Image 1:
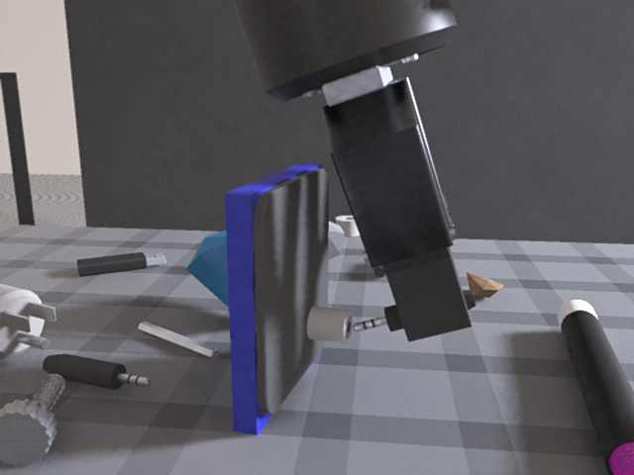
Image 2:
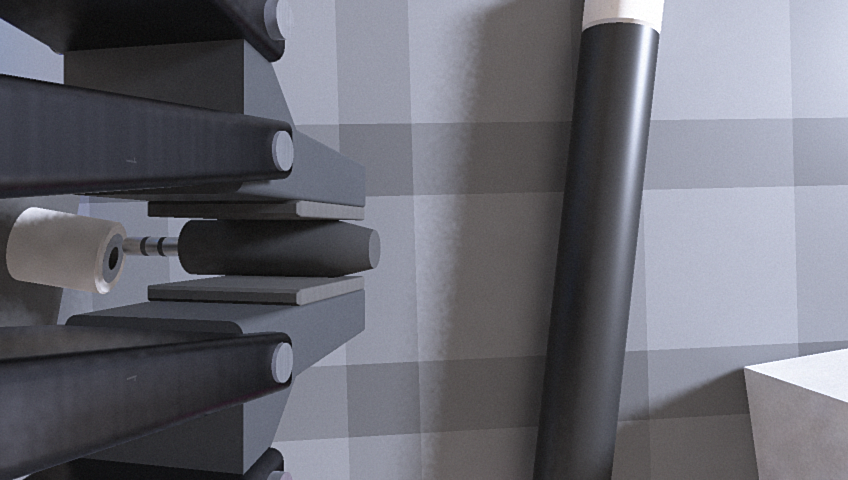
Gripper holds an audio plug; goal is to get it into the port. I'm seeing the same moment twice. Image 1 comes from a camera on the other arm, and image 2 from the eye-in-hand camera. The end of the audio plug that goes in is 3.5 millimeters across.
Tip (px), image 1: (353, 328)
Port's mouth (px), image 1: (348, 327)
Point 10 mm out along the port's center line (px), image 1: (373, 330)
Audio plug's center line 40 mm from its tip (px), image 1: (453, 303)
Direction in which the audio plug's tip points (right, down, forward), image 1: [-0.94, 0.27, 0.22]
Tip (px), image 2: (126, 246)
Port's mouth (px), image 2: (113, 258)
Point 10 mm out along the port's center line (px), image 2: (169, 267)
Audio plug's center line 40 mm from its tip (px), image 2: (330, 248)
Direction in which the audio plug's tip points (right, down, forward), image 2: [-0.97, -0.01, 0.23]
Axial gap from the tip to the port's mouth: 0.0014 m
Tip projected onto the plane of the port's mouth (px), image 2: (118, 244)
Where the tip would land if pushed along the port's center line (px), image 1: (350, 327)
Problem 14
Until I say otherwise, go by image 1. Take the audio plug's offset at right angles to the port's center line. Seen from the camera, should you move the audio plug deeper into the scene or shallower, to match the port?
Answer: Shallower
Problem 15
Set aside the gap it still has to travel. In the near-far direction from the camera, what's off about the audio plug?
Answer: It's too far from the camera.
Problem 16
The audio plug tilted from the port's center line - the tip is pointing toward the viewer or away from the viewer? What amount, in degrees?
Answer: Toward, 1°
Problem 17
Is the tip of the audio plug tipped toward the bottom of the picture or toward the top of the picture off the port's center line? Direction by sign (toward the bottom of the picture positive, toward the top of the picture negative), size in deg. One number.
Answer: 21
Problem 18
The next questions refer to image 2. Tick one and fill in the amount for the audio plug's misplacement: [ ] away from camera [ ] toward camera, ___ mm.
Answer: Away from camera, 1.0 mm
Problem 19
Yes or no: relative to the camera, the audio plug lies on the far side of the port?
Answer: Yes
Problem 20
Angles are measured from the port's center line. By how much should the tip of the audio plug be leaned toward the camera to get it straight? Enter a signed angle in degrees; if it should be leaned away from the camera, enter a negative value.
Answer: 20°
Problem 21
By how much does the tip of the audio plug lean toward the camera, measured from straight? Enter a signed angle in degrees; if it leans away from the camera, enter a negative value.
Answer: -20°
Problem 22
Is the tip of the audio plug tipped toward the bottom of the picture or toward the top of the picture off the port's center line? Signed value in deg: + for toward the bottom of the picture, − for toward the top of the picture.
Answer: 8
